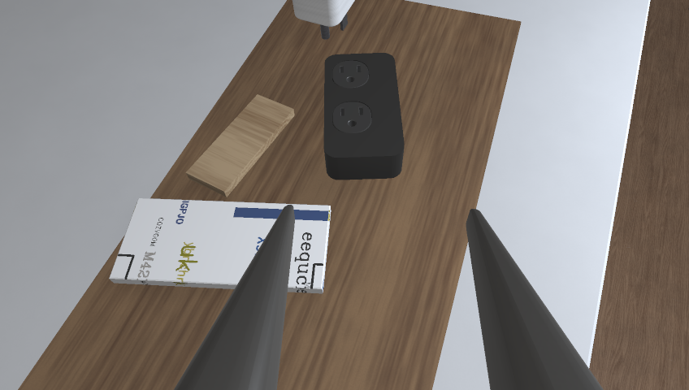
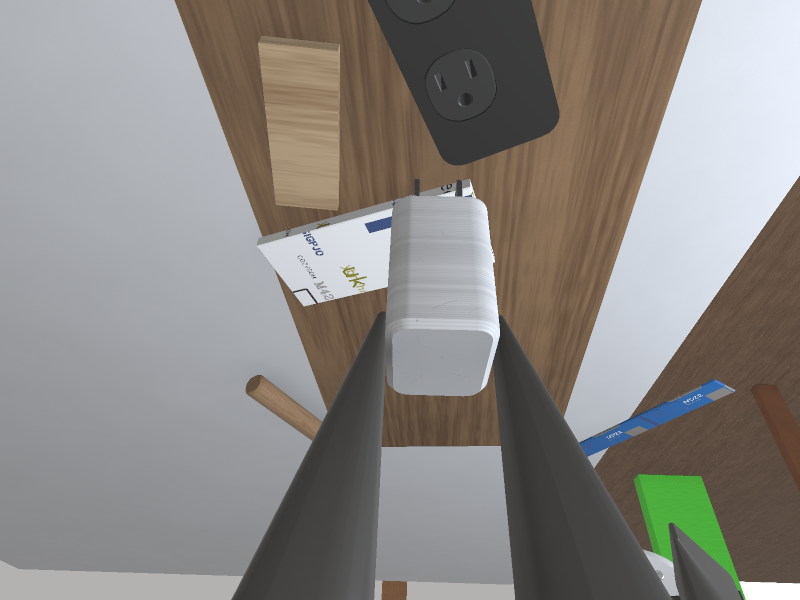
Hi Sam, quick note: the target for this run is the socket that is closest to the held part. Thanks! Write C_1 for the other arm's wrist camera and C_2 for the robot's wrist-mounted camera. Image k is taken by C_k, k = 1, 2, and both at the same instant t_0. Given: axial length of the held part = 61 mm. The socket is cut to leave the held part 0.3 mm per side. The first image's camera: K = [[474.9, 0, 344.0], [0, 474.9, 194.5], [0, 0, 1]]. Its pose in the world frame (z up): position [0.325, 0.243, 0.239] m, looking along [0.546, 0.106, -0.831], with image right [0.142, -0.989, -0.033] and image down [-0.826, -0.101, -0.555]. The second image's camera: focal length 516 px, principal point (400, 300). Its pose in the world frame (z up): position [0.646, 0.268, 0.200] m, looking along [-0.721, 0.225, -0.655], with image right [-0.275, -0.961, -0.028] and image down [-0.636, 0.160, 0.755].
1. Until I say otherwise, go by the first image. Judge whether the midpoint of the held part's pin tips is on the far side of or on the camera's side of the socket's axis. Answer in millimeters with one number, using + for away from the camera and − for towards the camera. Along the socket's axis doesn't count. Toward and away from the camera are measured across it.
+2.4

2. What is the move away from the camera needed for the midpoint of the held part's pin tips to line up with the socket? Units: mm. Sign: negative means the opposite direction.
-2.4

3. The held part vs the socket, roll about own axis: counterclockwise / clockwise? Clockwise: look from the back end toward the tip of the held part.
clockwise

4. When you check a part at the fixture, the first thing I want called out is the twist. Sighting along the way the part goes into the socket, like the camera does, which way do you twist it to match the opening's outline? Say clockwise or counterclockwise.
counterclockwise

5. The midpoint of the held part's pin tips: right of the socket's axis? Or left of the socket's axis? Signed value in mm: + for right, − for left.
-10.7

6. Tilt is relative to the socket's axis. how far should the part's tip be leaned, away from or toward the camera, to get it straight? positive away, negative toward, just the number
-2°

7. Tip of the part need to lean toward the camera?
Yes
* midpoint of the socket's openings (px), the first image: (351, 116)
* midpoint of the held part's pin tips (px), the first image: (330, 30)
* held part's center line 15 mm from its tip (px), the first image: (327, 7)
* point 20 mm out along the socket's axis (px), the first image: (351, 95)
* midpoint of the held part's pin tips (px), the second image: (436, 199)
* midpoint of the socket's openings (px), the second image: (460, 87)
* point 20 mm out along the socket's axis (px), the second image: (463, 113)
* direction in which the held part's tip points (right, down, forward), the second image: [0.03, -0.79, 0.62]
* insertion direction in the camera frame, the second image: [0.03, -0.75, 0.66]
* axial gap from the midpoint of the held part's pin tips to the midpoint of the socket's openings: 68.3 mm
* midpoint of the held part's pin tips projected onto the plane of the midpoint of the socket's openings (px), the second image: (433, 93)
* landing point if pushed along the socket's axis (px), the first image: (336, 115)
